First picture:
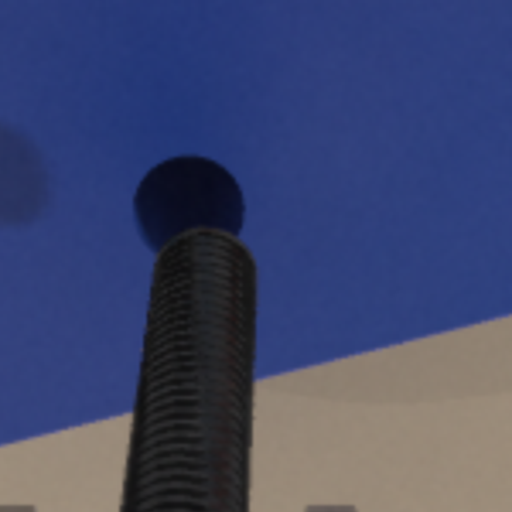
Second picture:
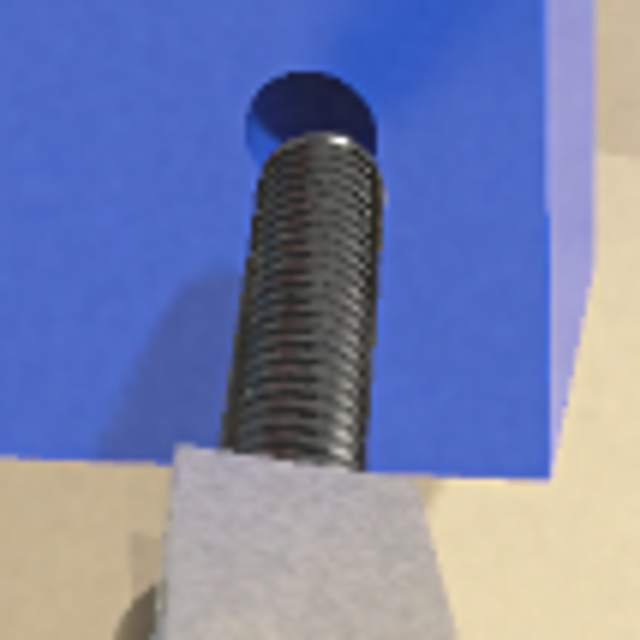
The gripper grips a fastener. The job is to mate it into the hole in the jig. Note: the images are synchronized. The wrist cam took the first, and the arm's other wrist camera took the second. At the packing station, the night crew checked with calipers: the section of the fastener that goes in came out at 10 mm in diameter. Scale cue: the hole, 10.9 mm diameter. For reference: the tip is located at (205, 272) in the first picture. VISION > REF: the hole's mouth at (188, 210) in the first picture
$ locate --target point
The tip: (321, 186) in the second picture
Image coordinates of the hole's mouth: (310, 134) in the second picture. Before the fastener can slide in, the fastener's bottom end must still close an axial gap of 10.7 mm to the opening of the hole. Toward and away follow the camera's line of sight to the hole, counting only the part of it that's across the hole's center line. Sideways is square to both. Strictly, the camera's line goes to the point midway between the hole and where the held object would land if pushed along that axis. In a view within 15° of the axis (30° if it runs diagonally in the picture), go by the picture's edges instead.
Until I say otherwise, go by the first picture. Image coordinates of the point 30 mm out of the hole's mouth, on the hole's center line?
(191, 318)

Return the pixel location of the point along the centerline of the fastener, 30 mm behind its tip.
(190, 443)

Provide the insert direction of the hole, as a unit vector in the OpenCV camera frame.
[0.00, -0.47, 0.88]

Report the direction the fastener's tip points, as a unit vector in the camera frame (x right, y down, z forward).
[0.05, -0.59, 0.80]

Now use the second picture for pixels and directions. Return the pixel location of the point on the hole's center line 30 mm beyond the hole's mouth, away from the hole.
(230, 319)

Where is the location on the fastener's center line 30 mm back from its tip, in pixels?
(295, 424)

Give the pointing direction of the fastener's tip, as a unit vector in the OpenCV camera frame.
[0.08, -0.68, 0.73]

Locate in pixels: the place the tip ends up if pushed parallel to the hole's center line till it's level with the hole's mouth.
(346, 126)

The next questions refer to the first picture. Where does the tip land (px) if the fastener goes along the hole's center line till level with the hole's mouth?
(204, 236)

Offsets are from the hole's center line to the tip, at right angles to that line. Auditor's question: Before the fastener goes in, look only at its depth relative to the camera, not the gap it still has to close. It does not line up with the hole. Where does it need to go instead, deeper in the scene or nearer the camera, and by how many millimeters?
Nearer the camera, 2.7 mm

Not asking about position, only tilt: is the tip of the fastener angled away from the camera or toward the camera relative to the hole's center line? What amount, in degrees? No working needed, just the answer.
toward, 8 degrees

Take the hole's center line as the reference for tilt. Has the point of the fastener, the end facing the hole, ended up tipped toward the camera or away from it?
Toward the camera

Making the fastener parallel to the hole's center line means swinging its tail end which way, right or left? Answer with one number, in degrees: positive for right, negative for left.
3
